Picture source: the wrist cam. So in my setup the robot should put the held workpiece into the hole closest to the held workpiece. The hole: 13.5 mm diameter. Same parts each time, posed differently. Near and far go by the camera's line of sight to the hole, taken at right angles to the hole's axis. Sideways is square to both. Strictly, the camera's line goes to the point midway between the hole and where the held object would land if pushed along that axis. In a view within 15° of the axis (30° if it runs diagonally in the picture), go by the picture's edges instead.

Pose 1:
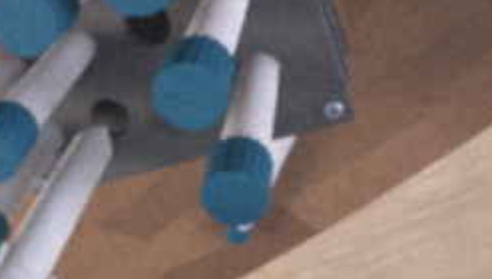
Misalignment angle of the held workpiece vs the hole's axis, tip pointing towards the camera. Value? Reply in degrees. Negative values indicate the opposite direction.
0
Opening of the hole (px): (109, 118)
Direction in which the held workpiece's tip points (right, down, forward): [0.23, -0.53, 0.82]

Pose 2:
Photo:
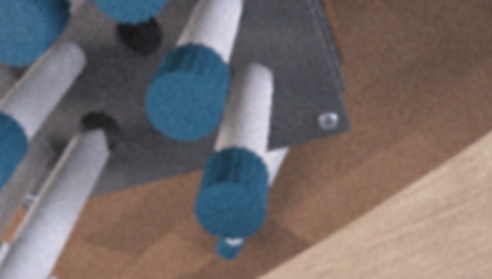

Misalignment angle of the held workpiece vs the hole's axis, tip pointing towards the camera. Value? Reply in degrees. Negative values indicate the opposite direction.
0
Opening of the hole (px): (99, 131)
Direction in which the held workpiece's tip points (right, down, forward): [0.20, -0.51, 0.83]

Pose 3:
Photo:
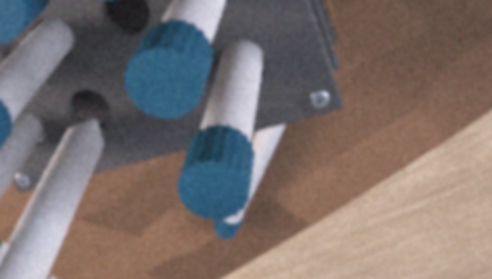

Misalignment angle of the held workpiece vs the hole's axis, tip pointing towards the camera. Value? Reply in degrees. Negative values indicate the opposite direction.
0
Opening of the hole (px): (89, 109)
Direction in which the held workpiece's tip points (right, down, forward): [0.18, -0.56, 0.81]

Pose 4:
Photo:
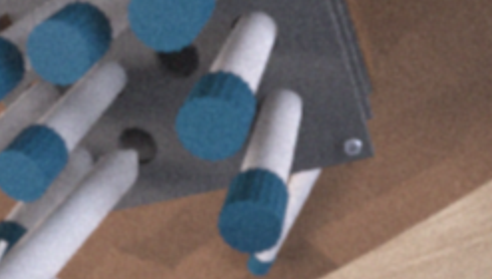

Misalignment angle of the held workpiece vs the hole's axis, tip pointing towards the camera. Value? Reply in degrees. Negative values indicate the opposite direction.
-1
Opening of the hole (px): (137, 146)
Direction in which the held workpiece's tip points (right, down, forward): [0.36, -0.42, 0.83]
